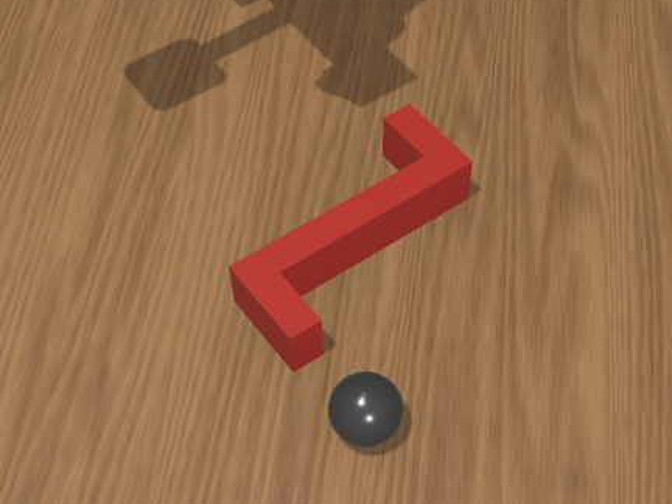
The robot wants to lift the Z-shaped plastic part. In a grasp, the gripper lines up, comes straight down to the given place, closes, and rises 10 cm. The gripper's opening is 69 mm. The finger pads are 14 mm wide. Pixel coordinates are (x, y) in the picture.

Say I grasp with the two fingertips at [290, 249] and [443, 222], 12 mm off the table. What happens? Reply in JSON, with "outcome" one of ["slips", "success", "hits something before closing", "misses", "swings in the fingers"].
{"outcome": "hits something before closing"}
